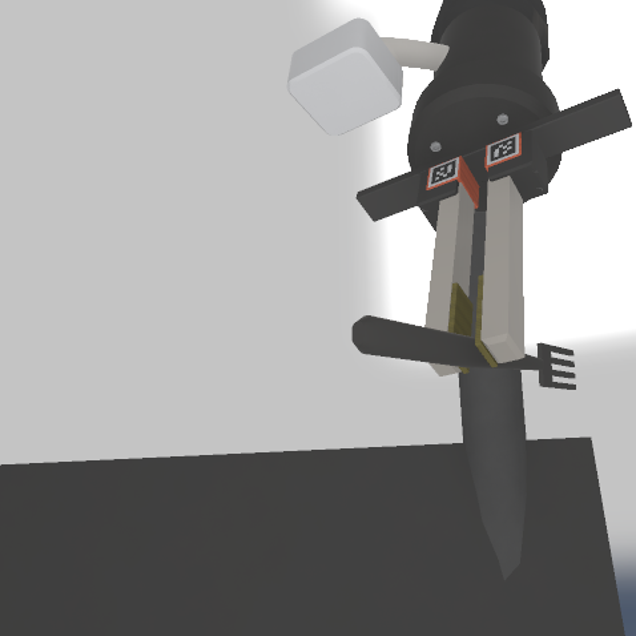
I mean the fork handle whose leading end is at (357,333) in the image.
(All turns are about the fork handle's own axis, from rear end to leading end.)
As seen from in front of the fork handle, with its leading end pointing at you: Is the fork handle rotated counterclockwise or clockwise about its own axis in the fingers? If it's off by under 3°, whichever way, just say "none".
Clockwise
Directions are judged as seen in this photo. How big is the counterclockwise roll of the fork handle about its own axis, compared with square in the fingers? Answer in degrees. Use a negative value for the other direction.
-9
